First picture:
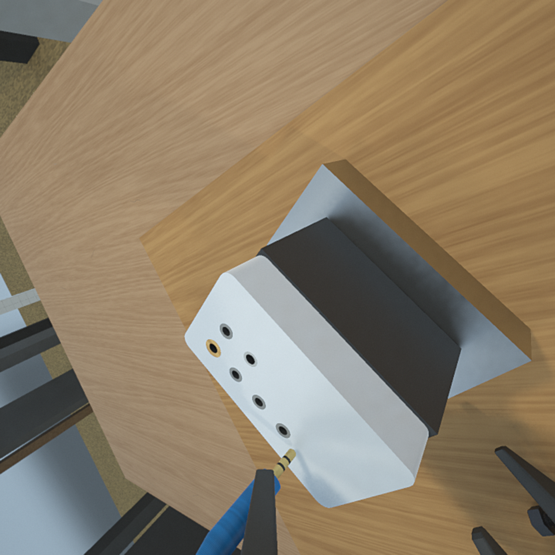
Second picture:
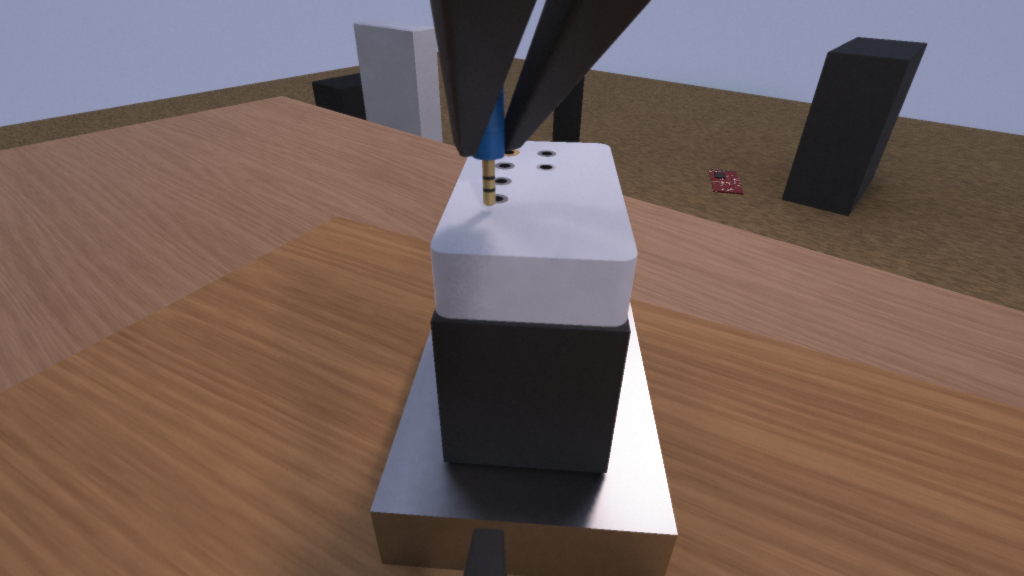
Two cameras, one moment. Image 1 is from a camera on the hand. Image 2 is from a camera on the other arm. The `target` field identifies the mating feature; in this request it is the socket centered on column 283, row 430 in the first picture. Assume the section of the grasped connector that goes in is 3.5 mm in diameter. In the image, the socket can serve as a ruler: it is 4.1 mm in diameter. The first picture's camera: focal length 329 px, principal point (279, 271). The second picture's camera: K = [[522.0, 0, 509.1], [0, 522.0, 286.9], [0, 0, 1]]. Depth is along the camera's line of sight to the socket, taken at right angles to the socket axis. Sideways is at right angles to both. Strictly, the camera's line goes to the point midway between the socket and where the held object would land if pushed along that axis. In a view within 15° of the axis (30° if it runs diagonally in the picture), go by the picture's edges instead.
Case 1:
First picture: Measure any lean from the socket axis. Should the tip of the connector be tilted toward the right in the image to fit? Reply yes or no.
no

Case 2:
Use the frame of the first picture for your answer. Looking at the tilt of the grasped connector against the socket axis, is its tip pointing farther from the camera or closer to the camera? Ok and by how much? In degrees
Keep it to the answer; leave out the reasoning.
0.0 deg

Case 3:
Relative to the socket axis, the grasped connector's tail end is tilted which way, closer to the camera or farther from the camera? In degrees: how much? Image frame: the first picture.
0.0 deg

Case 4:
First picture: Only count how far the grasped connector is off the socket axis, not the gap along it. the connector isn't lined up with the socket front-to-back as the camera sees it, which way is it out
back, away from the camera

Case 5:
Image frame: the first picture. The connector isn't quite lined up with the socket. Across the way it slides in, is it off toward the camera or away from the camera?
away

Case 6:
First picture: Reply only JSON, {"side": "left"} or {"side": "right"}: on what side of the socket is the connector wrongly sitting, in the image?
{"side": "right"}
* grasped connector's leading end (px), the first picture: (293, 451)
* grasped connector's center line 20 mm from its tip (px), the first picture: (259, 493)
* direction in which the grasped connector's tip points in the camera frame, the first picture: [0.60, -0.31, 0.73]
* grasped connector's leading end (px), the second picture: (489, 204)
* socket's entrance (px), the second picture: (496, 198)
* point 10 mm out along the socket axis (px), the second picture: (496, 166)
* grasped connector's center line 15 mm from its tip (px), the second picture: (488, 152)
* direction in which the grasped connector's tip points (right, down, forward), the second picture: [0.00, 0.87, 0.50]
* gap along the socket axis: 1.7 mm
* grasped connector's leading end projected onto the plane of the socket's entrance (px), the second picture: (489, 210)
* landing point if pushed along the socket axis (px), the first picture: (295, 448)
